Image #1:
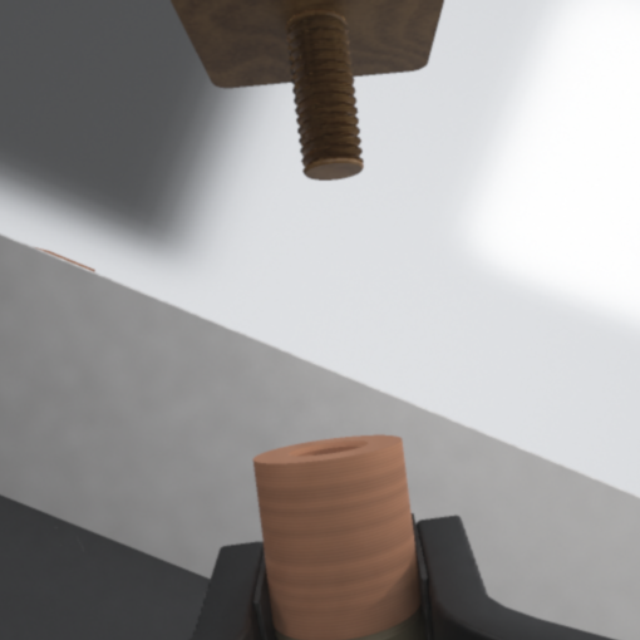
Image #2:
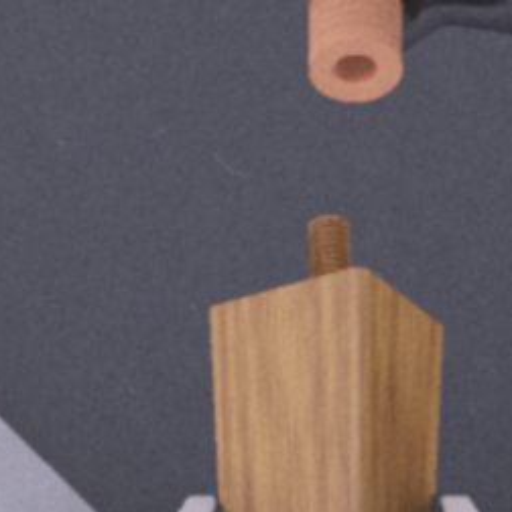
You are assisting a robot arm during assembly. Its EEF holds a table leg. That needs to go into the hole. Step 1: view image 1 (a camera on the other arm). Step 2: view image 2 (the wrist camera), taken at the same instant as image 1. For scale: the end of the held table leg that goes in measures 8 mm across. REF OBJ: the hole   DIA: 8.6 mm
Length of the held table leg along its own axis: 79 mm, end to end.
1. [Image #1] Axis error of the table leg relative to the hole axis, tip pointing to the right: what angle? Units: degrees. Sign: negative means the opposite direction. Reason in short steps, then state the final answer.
Tip at (334, 172)
10 mm back along its center line: (324, 93)
If it were straight, that would be at (324, 93)
The difference has a component of 0.0 px to the left
At about 7.95 px/mm, that's 0.0 / 7.95 = 0.0 mm
Its rear end leans asin(0.0 / 10) = 0° that way
Final answer: 0
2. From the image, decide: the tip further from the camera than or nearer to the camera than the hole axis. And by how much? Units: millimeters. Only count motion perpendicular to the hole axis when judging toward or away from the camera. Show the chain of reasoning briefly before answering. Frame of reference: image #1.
Image #1: tip at (334, 172), hole at (328, 448)
Image #2: tip at (329, 225), hole at (355, 71)
Let g be the gap along the axis, d the offset away from image #1's camera, and s the offset to the right in image #1
s ≈ 4.8 mm
In image #1 it looks 34.1 mm out along the axis: 0.99 g + 0.13 d = 34.1
In image #2 it looks -5.0 mm across the axis (right is positive): -0.86 d - 0.52 s = -5.0
Solving: g = 34.1 mm, d = 2.9 mm
Final answer: 2.9 mm further
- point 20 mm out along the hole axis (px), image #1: (308, 284)
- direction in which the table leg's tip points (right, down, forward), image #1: [0.12, 0.99, 0.01]
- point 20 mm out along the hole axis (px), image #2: (356, 164)
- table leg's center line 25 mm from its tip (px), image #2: (329, 353)
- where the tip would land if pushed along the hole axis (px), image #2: (329, 63)
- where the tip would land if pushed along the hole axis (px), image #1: (366, 439)
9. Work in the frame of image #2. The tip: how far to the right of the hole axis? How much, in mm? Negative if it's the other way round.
-5.0
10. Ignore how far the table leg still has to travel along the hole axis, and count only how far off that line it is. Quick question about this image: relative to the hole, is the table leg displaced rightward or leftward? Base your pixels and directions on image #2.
It's displaced leftward.
